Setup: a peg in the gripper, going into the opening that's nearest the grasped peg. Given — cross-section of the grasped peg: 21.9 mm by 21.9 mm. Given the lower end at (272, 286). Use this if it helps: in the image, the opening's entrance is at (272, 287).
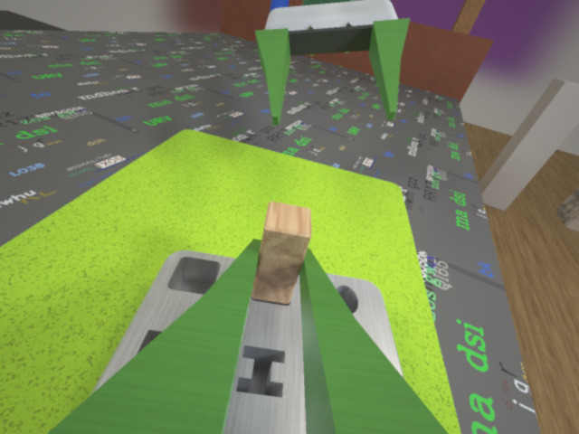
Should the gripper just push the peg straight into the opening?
Yes. It's lined up and straight, so push it straight in.
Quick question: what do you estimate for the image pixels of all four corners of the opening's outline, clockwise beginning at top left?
(256, 269), (291, 275), (290, 306), (250, 300)
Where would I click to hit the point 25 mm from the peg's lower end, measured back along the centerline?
(279, 258)
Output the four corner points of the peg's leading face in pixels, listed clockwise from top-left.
(258, 271), (289, 276), (287, 303), (253, 297)
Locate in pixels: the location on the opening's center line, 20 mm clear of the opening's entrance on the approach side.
(277, 264)
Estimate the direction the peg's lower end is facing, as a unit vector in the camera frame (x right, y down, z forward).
[-0.18, 0.77, 0.61]
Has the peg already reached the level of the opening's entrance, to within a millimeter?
Yes
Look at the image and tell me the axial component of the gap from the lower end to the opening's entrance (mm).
0.2
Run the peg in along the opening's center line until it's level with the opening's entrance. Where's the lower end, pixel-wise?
(272, 286)
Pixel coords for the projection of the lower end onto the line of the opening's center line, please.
(272, 286)
